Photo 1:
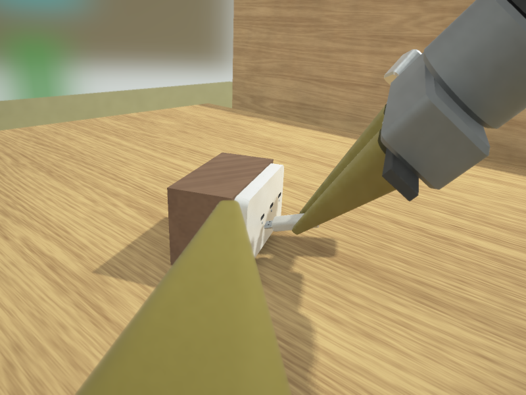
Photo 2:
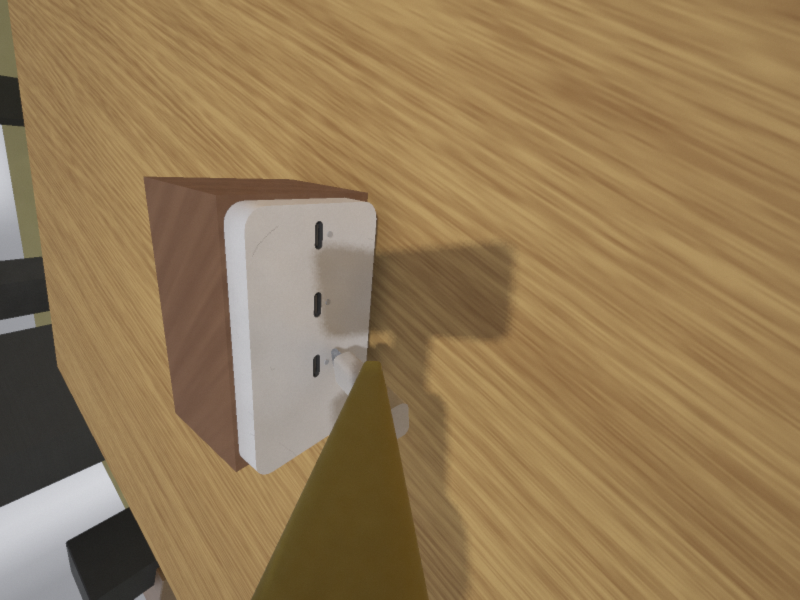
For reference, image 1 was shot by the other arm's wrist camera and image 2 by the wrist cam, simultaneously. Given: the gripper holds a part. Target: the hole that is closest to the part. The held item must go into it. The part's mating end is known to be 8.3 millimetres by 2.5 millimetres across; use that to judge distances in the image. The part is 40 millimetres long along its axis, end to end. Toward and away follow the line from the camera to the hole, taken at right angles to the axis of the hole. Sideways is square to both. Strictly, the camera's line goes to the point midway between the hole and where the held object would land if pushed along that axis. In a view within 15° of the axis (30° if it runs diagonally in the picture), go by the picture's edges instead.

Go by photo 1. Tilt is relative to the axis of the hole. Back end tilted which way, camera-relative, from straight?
Toward the camera.

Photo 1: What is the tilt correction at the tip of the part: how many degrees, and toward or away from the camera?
8° toward the camera

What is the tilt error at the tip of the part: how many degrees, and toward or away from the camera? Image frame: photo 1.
8° away from the camera

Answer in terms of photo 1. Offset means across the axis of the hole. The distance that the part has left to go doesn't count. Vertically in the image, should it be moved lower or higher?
Higher

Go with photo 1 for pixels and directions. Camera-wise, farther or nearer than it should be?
Farther

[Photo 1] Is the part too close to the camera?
No.

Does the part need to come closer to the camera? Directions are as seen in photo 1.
Yes.

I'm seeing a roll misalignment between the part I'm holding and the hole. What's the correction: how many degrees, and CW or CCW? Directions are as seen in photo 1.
10° CW

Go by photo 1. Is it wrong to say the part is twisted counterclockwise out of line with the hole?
No

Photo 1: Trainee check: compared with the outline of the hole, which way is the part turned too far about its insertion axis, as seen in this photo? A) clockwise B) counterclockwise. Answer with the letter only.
B

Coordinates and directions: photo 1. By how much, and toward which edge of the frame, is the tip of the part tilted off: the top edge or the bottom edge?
15° toward the bottom edge
